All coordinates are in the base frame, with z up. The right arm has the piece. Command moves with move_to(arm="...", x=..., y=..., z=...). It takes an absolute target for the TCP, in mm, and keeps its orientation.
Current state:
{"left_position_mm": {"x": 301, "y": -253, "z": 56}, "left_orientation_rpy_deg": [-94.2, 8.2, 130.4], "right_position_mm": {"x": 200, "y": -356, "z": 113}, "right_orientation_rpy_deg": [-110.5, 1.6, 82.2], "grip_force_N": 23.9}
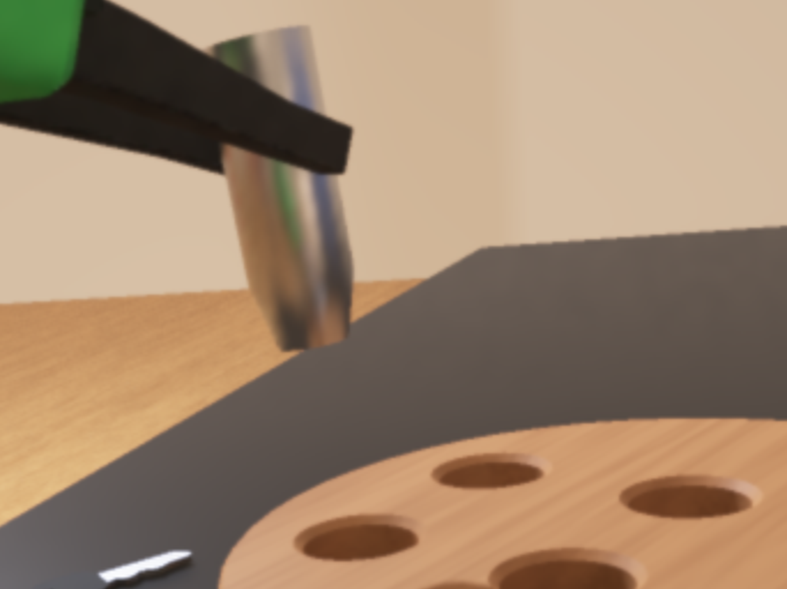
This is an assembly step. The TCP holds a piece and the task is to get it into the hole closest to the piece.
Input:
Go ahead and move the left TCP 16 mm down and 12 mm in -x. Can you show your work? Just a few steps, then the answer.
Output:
Now at {"x": 301, "y": -253, "z": 56}
Move by {"x": -12, "y": 0, "z": -16}
x: 301 - 12 = 289
y: -253 + 0 = -253
z: 56 - 16 = 40
Answer: move_to(arm="left", x=289, y=-253, z=40)
